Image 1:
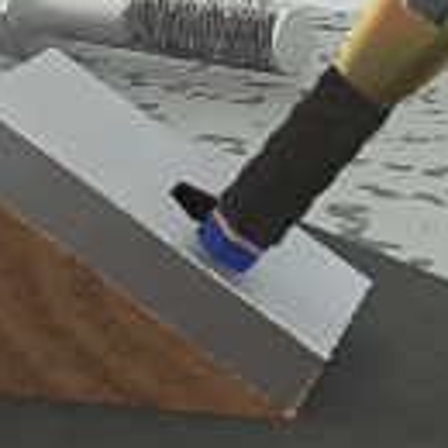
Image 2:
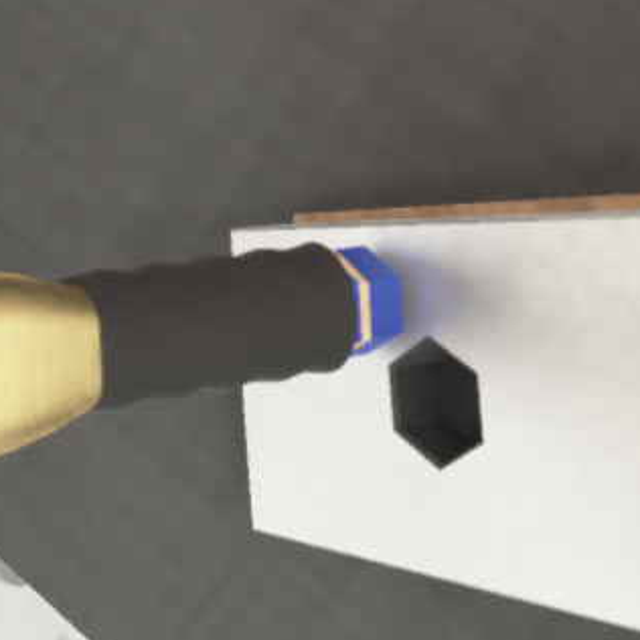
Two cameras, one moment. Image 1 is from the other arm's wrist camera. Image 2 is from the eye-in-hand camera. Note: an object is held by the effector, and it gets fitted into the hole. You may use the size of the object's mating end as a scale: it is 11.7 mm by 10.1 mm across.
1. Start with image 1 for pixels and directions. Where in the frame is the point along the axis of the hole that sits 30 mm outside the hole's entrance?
(304, 65)

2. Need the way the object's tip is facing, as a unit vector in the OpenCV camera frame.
[-0.63, 0.71, 0.31]

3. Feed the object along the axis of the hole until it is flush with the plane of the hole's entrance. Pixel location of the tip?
(221, 253)

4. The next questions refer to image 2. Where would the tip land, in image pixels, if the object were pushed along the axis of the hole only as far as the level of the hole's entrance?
(374, 298)

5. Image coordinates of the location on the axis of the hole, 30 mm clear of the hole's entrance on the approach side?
(200, 445)

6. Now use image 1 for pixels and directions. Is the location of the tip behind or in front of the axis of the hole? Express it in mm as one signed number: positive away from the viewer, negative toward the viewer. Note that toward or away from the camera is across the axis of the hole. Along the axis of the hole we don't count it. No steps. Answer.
-10.8

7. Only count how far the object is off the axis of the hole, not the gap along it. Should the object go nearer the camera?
No

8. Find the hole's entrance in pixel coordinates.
(203, 207)

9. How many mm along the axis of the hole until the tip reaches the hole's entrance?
0.6 mm

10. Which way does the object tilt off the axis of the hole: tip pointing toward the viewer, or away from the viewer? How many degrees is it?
Toward, 2 degrees

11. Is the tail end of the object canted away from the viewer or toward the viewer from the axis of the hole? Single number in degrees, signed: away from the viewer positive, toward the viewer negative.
2

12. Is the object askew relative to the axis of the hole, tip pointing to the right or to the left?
Left

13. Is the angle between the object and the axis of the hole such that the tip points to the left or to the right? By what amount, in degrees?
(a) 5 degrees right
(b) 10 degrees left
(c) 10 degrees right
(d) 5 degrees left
d

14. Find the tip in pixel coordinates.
(223, 250)

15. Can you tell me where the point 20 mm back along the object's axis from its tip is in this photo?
(301, 159)

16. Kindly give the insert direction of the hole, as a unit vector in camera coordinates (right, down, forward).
[-0.56, 0.75, 0.34]

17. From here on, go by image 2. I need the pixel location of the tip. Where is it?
(370, 299)

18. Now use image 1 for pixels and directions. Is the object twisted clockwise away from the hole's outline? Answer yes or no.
Yes

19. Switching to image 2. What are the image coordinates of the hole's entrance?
(434, 402)

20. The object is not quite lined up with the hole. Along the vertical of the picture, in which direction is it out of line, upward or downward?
Upward

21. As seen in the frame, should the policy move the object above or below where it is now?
Below
